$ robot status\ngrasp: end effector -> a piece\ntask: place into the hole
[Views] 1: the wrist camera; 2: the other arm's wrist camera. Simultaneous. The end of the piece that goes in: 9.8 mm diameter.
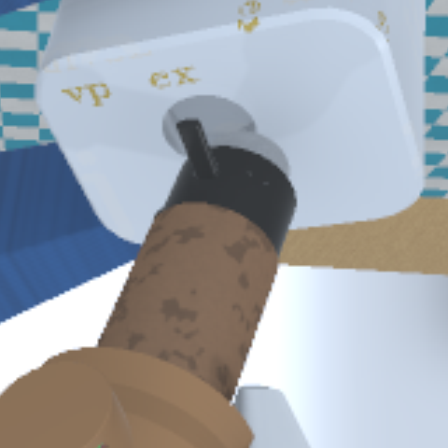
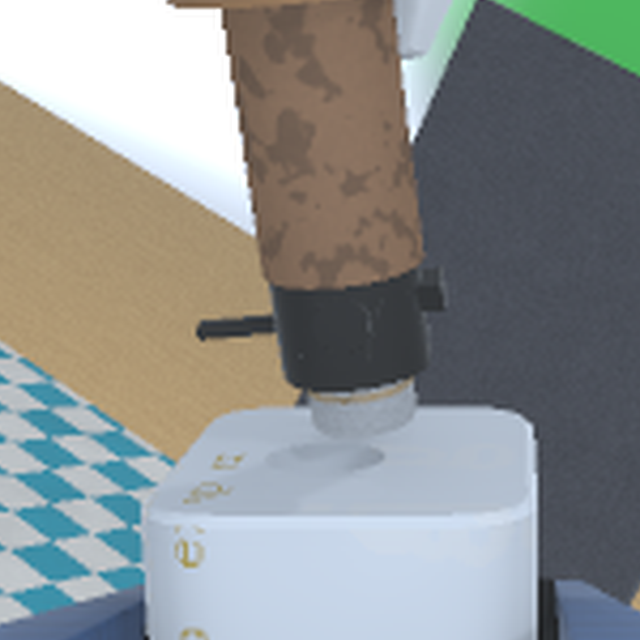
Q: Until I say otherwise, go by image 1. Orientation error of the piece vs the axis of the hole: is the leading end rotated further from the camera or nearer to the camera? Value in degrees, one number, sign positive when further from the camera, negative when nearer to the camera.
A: 1
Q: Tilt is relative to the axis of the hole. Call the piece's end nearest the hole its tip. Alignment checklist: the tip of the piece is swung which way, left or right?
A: right
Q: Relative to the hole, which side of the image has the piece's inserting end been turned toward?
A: Right
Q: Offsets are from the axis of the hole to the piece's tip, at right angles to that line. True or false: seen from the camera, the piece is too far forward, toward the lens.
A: False
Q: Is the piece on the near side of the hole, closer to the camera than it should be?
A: No
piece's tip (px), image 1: [249, 161]
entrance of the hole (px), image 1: [209, 130]
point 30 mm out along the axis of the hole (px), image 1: [174, 335]
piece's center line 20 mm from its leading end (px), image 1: [198, 285]
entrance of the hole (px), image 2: [325, 457]
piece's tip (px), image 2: [365, 418]
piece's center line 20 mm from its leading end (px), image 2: [336, 209]
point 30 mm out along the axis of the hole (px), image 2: [314, 121]
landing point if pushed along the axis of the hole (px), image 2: [366, 446]
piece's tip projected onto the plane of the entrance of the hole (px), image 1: [251, 145]
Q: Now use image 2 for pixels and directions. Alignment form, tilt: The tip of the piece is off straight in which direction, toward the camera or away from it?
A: The tip is off straight by 8° away from the camera.
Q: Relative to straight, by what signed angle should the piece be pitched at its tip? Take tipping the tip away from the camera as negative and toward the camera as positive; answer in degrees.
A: +8°
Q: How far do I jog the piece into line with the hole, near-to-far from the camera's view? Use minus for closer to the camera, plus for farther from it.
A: -4 mm
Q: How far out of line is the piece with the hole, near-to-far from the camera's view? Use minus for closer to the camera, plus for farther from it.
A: +4 mm
